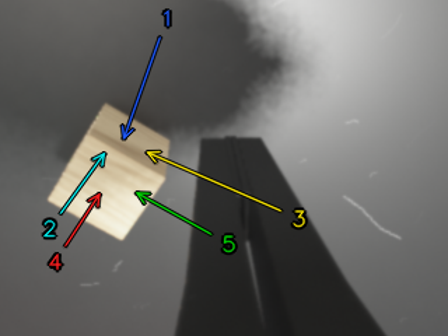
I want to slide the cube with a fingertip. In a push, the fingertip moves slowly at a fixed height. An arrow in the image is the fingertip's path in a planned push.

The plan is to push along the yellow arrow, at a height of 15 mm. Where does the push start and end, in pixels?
From (281, 210) to (147, 152)

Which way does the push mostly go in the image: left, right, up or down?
left

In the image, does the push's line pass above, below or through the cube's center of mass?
Above it

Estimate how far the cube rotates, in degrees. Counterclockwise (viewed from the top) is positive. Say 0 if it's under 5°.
33
